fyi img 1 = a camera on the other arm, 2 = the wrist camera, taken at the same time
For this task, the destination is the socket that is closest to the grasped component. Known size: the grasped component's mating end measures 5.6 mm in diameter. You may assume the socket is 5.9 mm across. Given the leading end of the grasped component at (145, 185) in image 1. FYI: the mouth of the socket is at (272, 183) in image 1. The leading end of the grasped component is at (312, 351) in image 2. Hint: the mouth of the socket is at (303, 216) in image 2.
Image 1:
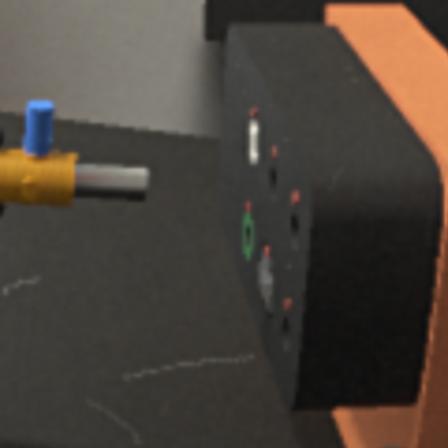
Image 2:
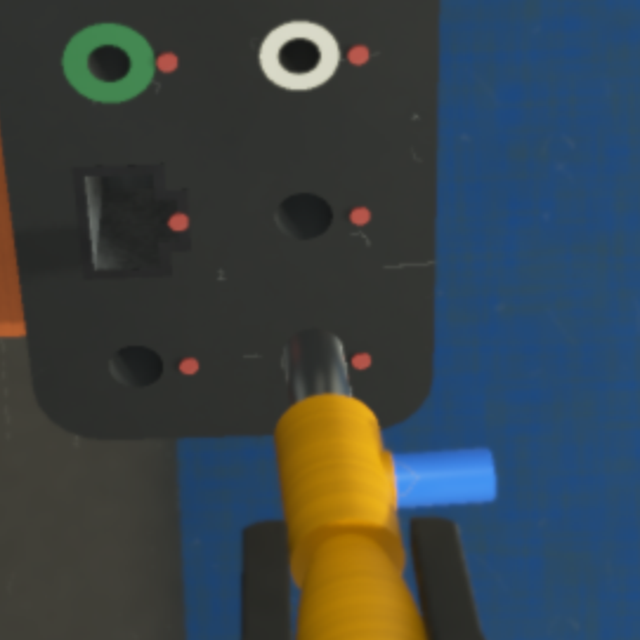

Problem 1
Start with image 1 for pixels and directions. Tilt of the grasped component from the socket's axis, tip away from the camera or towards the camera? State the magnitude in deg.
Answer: 1 degree towards
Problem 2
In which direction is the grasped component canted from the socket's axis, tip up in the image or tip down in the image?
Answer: down
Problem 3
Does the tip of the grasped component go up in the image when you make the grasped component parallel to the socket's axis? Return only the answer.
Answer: yes
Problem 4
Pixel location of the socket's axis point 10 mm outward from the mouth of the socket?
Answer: (215, 184)
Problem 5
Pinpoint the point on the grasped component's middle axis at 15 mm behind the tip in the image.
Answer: (57, 179)
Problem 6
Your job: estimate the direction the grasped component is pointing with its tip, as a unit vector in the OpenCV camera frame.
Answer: [1.00, 0.07, 0.05]
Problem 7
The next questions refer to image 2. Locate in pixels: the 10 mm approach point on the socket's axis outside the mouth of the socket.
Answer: (307, 275)
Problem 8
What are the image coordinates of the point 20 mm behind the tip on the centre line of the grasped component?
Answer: (336, 496)
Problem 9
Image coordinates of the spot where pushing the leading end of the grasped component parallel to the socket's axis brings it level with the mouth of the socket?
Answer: (303, 216)
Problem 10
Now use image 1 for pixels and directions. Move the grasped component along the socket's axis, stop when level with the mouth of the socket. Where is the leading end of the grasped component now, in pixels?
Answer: (272, 183)
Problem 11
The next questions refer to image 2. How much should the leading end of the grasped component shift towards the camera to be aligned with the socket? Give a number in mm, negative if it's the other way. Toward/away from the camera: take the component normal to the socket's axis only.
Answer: 0.0
